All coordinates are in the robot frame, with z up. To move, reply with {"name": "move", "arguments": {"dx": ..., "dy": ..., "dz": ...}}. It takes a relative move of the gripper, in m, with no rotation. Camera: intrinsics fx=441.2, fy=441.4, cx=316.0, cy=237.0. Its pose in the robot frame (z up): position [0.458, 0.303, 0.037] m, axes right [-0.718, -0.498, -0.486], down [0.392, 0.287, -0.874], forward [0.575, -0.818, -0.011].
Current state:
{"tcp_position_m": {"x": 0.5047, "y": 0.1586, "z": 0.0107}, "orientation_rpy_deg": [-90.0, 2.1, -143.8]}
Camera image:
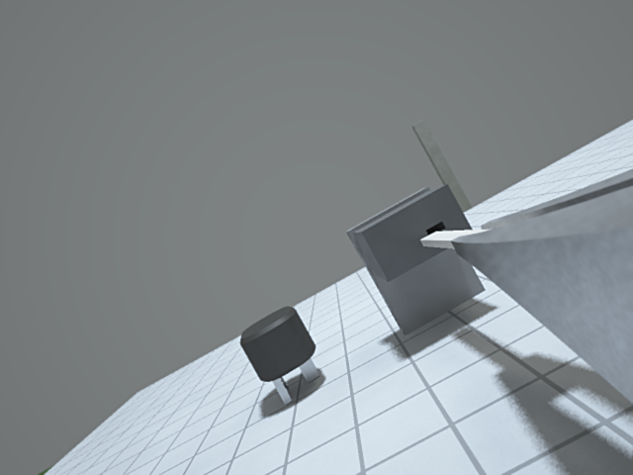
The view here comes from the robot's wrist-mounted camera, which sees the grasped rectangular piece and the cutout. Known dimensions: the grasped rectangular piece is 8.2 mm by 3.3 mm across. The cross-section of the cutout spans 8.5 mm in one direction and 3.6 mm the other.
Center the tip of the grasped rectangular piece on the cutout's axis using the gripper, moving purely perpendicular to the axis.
{"name": "move", "arguments": {"dx": -0.0039, "dy": -0.0028, "dz": 0.0024}}
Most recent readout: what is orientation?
[-90.0, 2.1, -143.8]
